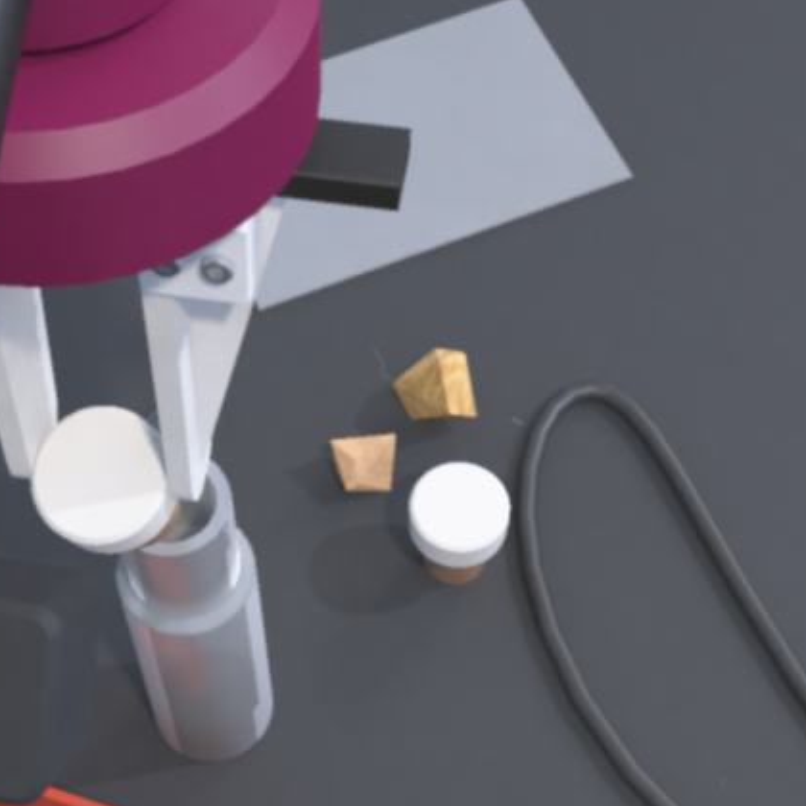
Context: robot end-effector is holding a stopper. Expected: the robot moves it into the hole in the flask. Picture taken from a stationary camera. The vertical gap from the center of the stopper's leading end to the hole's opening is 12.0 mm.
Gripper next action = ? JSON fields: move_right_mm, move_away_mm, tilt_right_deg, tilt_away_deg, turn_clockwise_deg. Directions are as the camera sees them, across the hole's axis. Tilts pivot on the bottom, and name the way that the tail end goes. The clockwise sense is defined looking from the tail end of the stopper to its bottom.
{"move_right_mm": 6.6, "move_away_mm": 5.7, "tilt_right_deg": 11, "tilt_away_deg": 14, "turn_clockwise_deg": 0}
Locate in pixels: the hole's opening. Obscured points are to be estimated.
(171, 501)
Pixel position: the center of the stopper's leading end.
(139, 506)
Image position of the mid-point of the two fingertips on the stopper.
(115, 468)
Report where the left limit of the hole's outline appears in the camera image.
(126, 511)
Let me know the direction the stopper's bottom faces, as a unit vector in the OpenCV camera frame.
[0.14, 0.25, 0.96]
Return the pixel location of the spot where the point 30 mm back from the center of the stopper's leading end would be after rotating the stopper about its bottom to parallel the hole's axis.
(121, 432)
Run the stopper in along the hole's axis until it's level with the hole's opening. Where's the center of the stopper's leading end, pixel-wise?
(145, 532)
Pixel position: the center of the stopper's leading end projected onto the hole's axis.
(165, 474)
